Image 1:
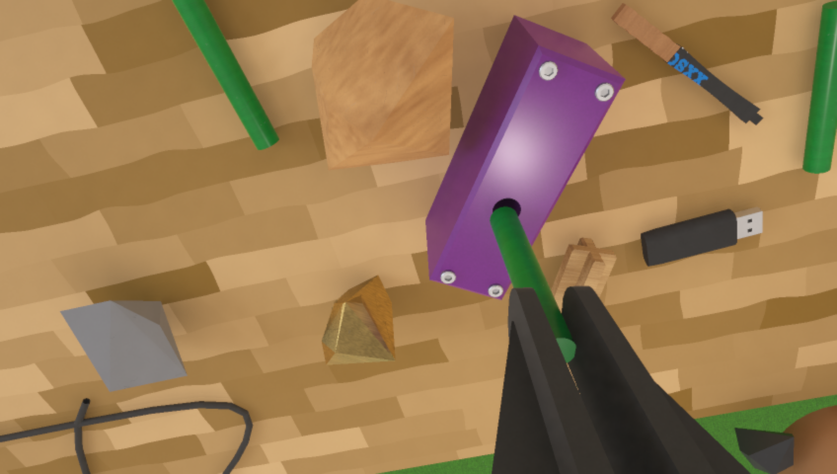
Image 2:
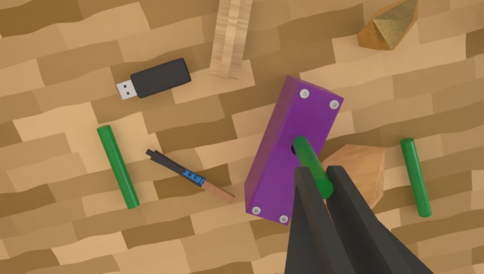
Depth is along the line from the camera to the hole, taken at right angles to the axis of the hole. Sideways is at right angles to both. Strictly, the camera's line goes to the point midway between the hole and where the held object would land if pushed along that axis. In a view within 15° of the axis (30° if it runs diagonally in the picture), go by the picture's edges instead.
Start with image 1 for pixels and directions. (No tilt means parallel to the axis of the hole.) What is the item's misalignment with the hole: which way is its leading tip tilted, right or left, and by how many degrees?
Left, 3 degrees
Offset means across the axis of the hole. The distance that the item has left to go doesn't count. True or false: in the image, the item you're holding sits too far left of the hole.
True
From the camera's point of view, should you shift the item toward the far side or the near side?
The near side
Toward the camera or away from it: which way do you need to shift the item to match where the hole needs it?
Toward
